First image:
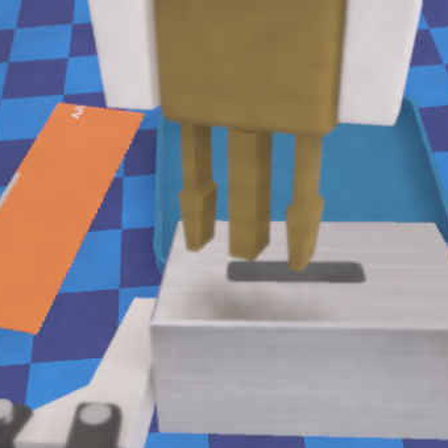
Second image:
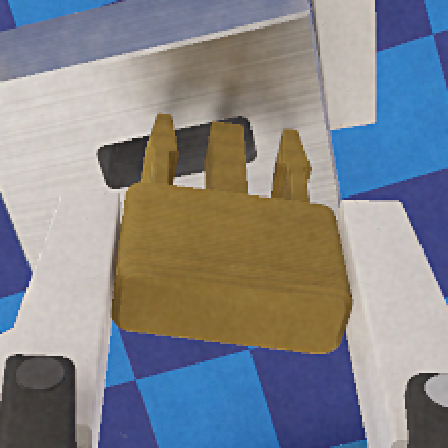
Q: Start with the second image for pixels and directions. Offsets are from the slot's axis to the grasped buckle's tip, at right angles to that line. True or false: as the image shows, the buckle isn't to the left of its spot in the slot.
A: True
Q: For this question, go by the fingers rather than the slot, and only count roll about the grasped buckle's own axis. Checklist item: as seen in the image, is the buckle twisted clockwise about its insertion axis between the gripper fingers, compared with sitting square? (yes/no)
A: Yes
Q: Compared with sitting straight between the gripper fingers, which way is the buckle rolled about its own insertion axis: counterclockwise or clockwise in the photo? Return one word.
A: clockwise
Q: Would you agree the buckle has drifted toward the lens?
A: Yes
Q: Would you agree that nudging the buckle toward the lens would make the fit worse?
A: Yes
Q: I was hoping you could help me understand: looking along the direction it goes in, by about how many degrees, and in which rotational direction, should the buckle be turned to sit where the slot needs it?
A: 21.3° counterclockwise
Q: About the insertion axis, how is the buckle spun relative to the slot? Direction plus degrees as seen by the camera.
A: CW 21.3°
